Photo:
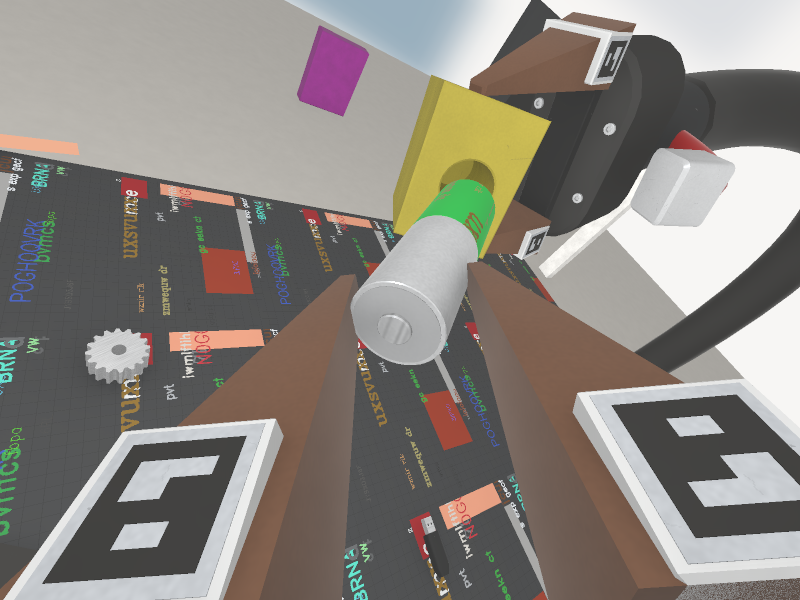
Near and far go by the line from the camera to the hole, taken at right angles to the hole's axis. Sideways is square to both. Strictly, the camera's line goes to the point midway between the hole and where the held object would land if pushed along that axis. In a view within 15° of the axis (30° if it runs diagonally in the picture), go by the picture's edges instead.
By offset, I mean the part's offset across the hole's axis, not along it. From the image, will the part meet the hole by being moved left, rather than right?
No
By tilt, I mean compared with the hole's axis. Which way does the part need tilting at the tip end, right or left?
Left
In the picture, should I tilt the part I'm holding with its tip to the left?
Yes
